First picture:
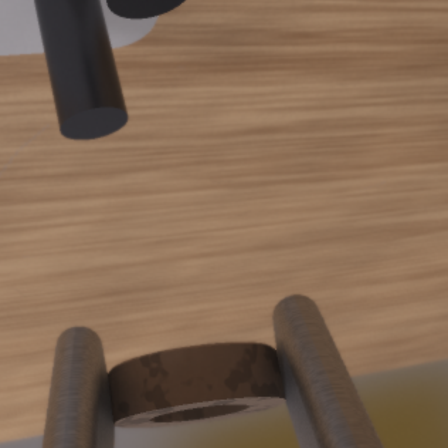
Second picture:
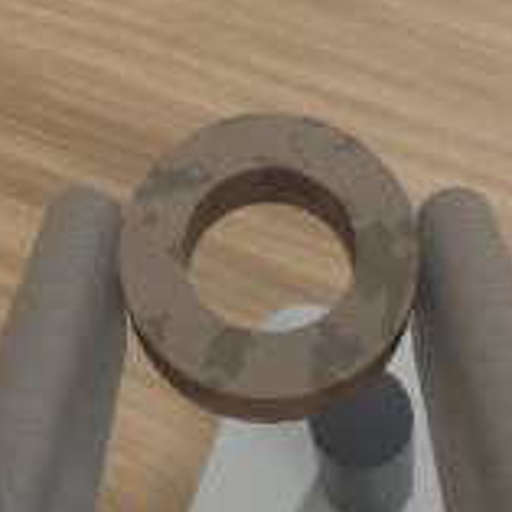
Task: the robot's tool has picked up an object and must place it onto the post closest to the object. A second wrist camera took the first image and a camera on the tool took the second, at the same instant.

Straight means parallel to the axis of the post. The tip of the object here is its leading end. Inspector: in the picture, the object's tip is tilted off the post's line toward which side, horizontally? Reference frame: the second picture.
Left
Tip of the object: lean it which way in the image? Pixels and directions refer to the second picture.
Right
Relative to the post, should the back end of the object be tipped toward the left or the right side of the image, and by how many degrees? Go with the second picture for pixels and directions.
Toward the left side, 5 degrees
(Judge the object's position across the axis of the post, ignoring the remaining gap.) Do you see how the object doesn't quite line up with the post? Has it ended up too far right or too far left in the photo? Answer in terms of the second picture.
It's ended up too far left.
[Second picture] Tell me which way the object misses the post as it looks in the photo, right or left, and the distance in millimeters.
Left, 4.8 millimeters
